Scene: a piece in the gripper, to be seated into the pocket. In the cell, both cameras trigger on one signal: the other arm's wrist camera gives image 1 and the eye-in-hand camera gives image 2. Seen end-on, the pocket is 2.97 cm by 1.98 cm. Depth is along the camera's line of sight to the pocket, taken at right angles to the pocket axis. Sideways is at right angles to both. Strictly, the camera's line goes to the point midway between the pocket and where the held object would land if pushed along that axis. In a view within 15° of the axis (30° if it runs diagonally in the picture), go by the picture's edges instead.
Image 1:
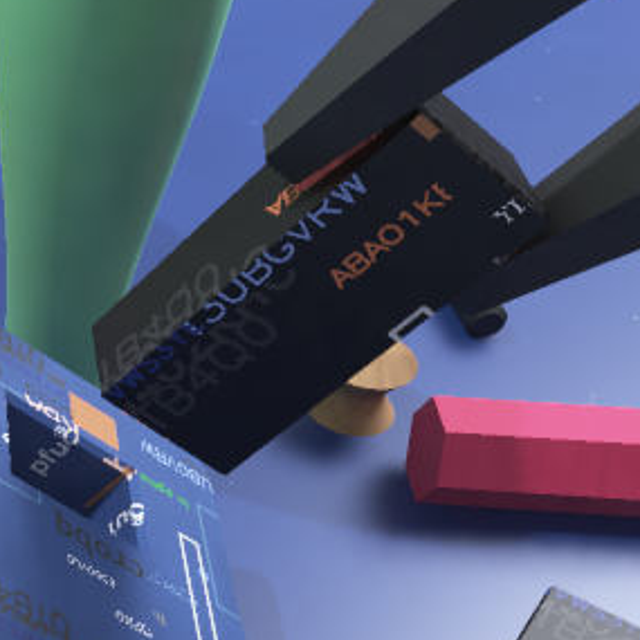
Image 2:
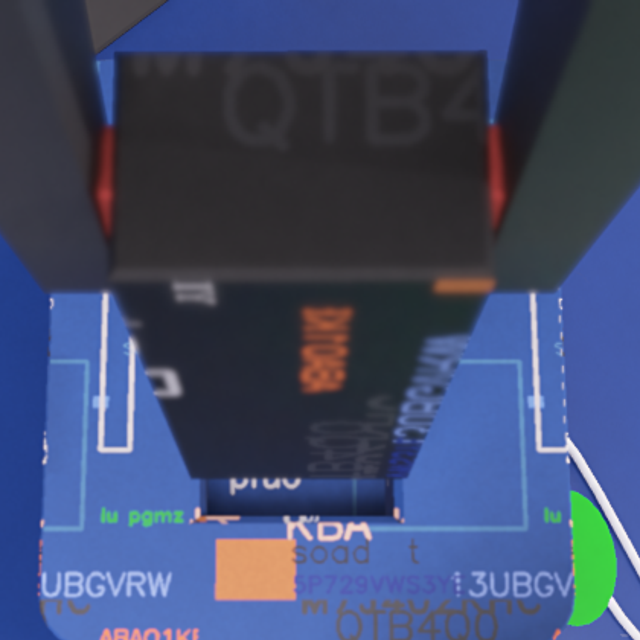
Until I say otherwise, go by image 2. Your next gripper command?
It's lined up and straight, so slide it straight in.

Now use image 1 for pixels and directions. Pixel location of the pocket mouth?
(77, 471)

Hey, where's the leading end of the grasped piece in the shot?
(155, 403)

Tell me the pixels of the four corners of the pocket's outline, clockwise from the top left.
(10, 397), (132, 471), (144, 547), (15, 472)

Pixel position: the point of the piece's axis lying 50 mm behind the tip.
(395, 199)

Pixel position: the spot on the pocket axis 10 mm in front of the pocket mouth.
(115, 438)

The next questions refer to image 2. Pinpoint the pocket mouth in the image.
(296, 451)

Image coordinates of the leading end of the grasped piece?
(298, 412)

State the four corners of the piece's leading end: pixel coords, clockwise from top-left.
(198, 351), (399, 350), (401, 475), (196, 475)

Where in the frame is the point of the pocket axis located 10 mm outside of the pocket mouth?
(297, 432)

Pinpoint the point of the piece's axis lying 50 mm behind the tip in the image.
(300, 242)

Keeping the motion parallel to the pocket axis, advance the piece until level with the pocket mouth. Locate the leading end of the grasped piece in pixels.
(297, 451)

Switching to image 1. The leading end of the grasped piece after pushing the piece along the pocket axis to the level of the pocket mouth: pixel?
(76, 471)

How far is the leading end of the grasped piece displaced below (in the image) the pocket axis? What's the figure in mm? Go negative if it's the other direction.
0

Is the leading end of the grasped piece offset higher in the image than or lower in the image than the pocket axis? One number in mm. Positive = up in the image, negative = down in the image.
0
